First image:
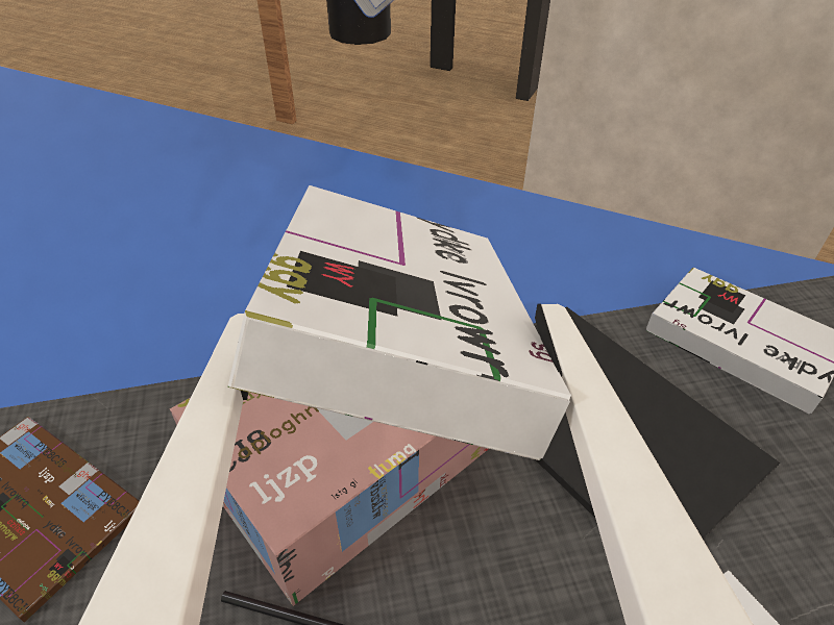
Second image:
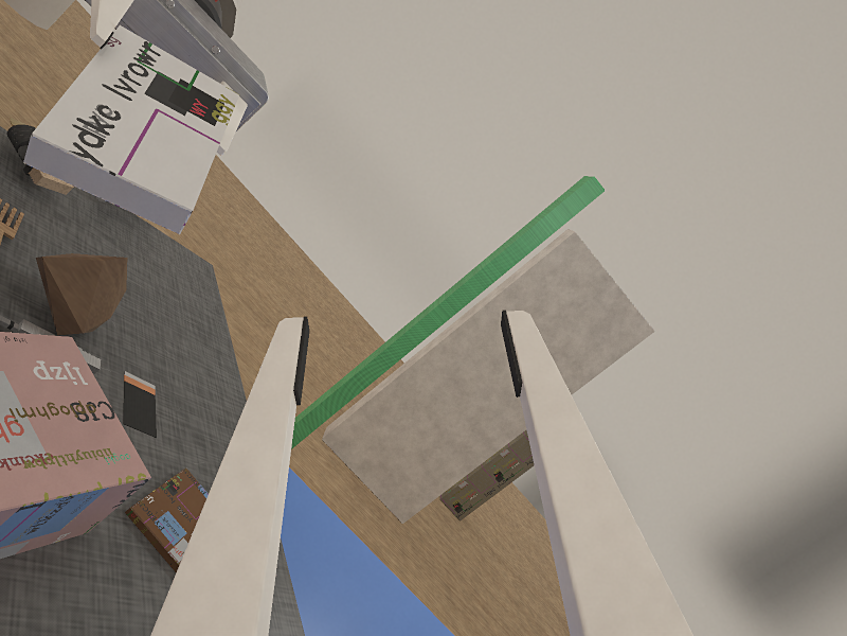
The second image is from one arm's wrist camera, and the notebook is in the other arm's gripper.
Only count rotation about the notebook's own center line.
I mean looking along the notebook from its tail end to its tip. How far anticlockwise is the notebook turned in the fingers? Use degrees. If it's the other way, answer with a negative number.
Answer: -18

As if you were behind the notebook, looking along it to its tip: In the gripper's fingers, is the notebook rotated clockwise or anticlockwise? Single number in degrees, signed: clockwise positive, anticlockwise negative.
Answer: 18
